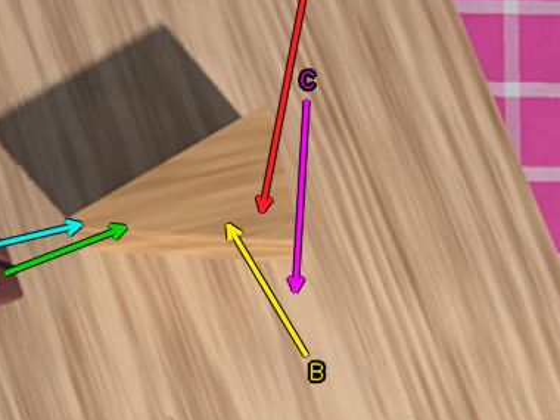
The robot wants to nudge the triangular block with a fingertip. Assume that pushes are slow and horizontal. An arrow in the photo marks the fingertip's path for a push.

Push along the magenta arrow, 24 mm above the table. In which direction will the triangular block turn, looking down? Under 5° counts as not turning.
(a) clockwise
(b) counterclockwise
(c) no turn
a
